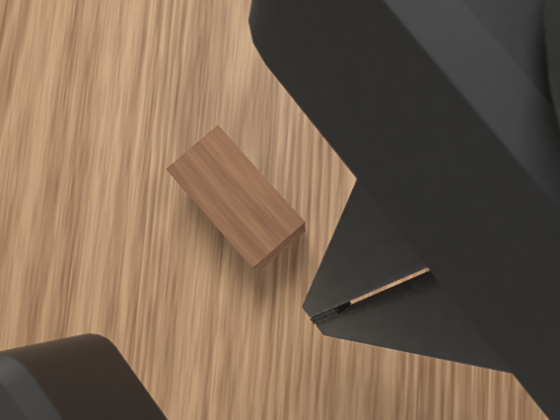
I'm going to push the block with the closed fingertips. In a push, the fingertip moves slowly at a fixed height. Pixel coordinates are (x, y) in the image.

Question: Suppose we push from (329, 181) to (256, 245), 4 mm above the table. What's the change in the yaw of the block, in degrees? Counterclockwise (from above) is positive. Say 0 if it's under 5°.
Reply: -41
